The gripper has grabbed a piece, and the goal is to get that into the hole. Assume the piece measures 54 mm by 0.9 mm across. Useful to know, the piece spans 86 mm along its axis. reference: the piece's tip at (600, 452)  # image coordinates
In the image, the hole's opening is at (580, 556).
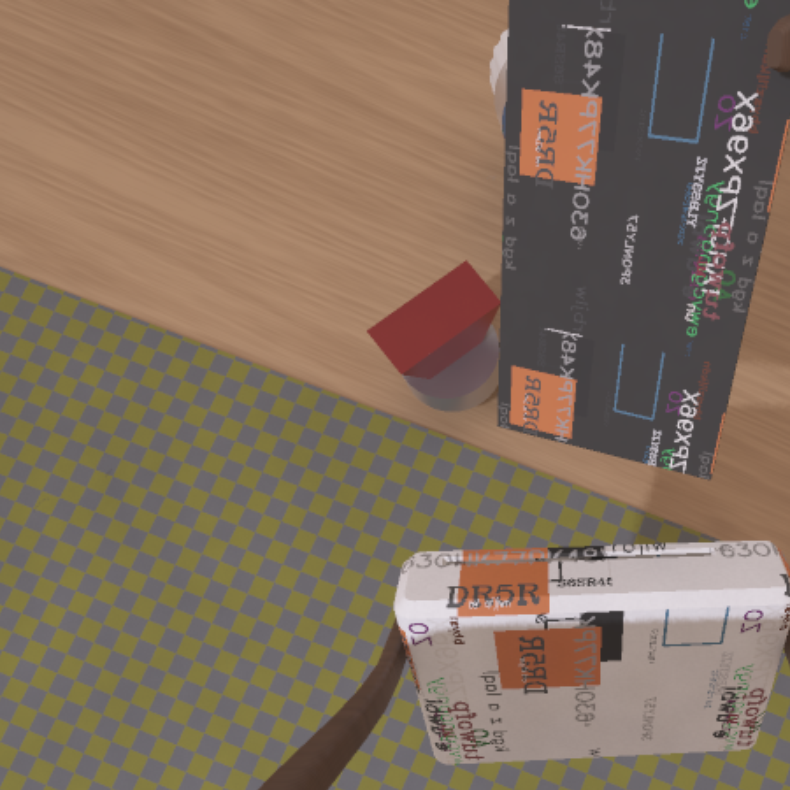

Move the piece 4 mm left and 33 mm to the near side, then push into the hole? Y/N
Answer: No. Tilt the piece's tail end 6 deg left and 10 deg to the near side, pivoting on its tip. Turn it 26 deg counterclockwise, as seen from its tail end. Then make that move, and push it straight in.
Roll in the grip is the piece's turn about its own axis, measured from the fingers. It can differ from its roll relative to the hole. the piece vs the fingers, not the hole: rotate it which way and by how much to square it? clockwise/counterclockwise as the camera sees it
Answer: clockwise, 18°
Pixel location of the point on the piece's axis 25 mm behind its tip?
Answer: (613, 339)
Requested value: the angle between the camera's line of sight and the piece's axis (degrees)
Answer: 70
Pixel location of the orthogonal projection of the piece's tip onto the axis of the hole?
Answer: (579, 538)
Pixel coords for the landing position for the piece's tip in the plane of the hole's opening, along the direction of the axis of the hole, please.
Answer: (599, 469)
